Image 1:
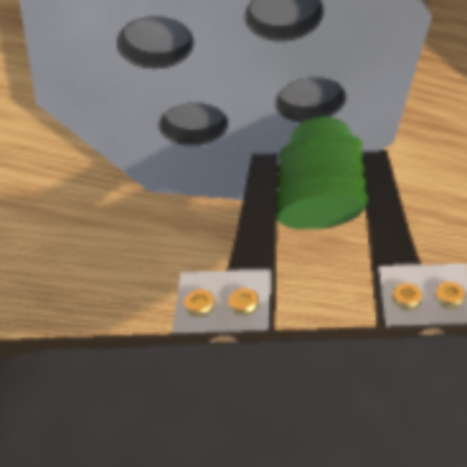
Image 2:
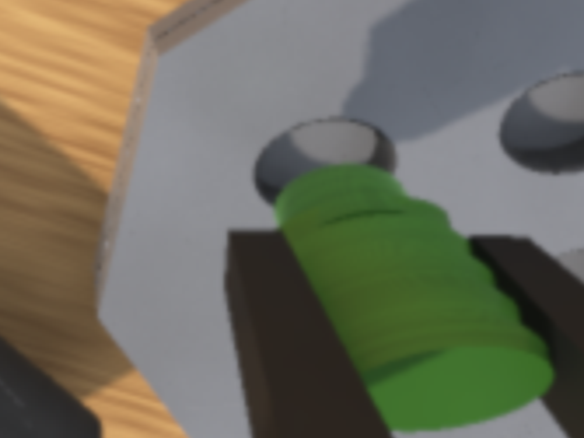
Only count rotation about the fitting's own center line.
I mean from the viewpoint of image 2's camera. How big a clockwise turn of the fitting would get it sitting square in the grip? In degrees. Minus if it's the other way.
+11
